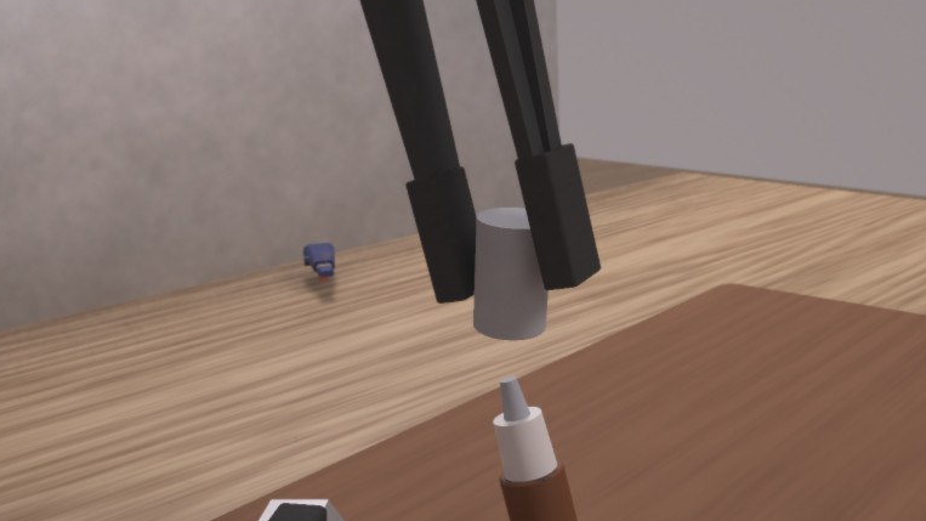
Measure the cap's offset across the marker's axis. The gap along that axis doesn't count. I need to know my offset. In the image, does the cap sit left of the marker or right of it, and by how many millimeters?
Right of it, 3.7 mm
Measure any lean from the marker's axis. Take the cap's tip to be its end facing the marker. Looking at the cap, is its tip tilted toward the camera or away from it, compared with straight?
away
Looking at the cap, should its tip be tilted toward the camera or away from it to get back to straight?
toward
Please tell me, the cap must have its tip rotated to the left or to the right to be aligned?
To the right.
